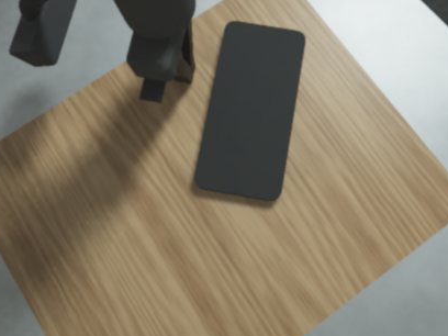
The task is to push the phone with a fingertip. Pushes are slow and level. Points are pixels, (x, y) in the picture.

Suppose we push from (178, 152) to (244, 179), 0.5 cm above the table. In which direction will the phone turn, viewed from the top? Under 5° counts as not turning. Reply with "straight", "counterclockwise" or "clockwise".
counterclockwise

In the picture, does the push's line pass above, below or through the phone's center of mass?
Below it

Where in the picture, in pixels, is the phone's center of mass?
(252, 107)

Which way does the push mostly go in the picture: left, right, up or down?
right
